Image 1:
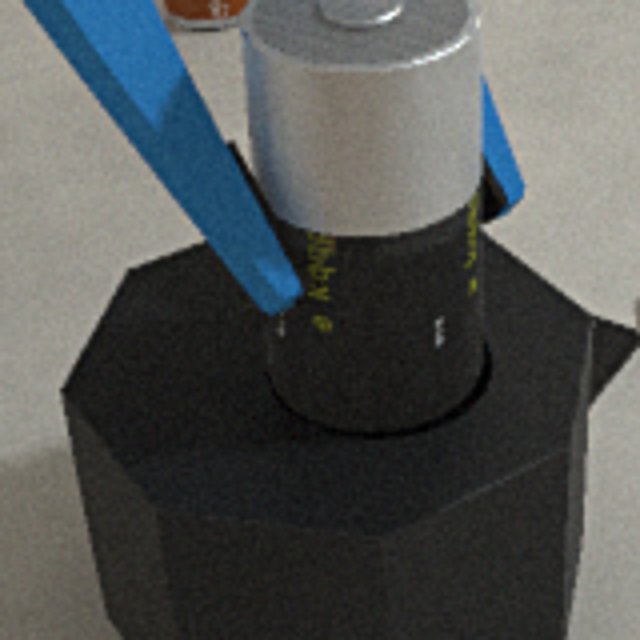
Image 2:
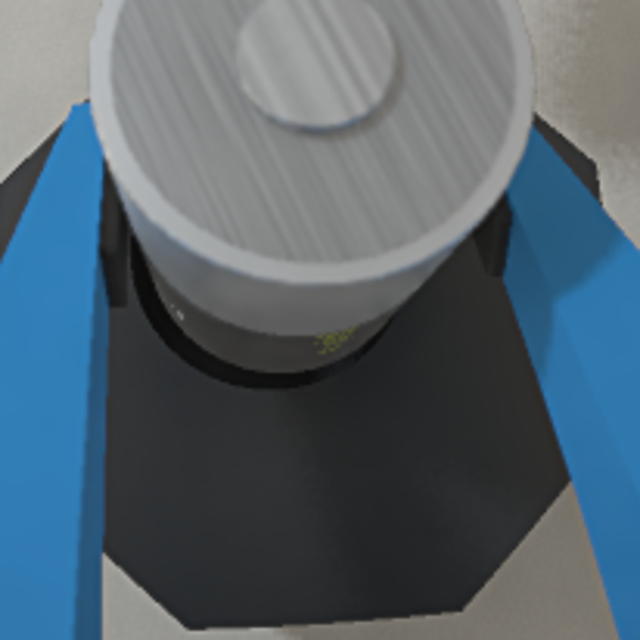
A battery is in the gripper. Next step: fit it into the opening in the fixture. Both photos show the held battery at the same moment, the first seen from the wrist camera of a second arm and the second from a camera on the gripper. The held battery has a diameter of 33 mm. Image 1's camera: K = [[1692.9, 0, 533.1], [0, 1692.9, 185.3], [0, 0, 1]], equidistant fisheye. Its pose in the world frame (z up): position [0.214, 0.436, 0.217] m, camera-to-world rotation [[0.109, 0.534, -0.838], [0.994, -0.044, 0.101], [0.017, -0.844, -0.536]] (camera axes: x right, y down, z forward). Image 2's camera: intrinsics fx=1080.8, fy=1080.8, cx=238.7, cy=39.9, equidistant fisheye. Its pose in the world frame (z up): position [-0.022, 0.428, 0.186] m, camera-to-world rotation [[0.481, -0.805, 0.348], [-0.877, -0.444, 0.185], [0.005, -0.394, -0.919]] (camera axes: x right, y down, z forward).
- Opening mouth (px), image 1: x=379, y=365
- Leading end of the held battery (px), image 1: x=375, y=364
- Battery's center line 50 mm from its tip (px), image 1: x=363, y=82
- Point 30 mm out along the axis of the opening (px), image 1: x=372, y=204
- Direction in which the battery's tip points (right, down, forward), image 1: [-0.02, 0.84, 0.54]
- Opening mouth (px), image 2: x=270, y=250
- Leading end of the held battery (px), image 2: x=280, y=243
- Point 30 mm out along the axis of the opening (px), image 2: x=280, y=188
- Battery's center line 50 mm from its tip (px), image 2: x=305, y=110
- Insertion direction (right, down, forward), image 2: [-0.01, 0.39, 0.92]
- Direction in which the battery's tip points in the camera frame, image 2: [-0.01, 0.39, 0.92]
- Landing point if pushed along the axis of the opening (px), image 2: x=280, y=245
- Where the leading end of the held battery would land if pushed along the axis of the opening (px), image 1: x=375, y=370

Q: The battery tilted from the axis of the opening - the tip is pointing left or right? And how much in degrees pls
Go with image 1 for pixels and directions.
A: 0.0°

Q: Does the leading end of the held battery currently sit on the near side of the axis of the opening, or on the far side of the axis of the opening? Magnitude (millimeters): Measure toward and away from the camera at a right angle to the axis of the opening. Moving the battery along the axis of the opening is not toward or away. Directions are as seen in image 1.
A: Near side, 1.2 mm

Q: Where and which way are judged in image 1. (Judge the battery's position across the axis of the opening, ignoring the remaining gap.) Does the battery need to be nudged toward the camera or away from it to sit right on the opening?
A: Away from it

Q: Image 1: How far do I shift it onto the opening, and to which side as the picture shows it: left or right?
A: 0.7 mm to the right

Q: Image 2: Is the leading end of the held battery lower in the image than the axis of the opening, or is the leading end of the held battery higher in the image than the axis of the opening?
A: Higher
